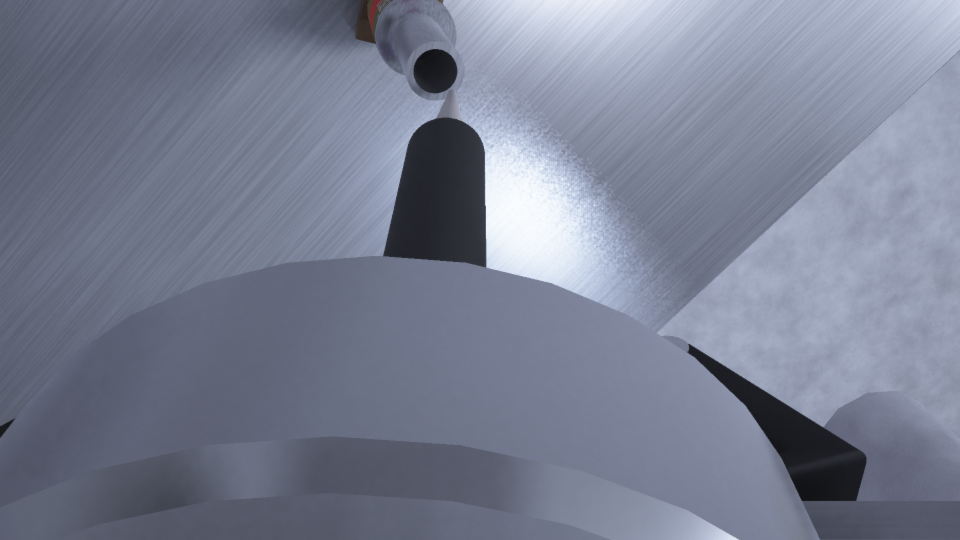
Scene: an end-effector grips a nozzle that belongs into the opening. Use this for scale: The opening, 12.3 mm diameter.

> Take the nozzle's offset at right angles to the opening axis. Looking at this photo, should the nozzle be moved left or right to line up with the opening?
It should be moved left.
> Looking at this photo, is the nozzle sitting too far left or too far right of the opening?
It's sitting too far right.
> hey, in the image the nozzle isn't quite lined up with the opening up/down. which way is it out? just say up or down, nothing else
down
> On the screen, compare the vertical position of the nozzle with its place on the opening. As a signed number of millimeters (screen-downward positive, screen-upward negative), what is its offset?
+4.1 mm
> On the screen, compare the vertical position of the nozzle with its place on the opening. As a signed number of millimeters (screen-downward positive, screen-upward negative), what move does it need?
-4.1 mm
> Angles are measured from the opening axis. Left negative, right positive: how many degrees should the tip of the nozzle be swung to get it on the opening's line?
-9°
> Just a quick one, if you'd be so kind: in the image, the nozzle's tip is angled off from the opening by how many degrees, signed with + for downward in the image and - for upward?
-2°
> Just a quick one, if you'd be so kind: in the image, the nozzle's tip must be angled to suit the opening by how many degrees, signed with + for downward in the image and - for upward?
+2°
